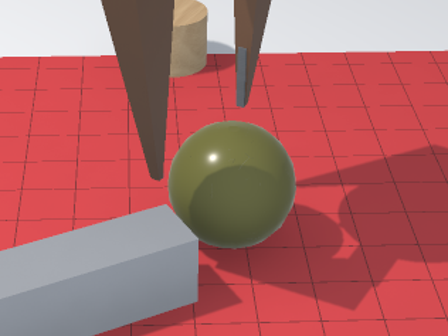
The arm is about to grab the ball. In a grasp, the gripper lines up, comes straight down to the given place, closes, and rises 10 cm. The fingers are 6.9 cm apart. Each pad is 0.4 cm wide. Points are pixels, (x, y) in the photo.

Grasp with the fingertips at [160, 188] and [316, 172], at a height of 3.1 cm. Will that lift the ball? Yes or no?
Yes
